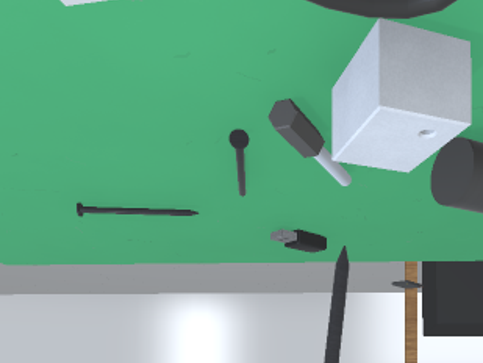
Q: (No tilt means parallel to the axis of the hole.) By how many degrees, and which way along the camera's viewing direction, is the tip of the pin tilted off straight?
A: 13.1° away from the camera
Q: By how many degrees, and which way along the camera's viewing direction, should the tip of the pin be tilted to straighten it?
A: 13.1° toward the camera
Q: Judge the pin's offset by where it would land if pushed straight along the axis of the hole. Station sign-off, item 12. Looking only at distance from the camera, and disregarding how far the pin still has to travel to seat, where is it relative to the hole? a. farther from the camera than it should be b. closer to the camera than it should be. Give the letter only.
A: b
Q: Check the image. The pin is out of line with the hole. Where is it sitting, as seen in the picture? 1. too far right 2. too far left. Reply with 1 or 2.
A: 2
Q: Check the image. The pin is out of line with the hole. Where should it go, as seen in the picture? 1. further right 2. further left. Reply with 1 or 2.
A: 1
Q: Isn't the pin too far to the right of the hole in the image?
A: No
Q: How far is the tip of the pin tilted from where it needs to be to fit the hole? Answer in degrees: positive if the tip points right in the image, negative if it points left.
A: +4.6°
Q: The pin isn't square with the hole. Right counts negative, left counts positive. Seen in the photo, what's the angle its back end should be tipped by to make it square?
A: -4.6°
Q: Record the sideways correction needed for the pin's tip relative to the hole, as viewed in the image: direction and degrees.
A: Left, 4.6°
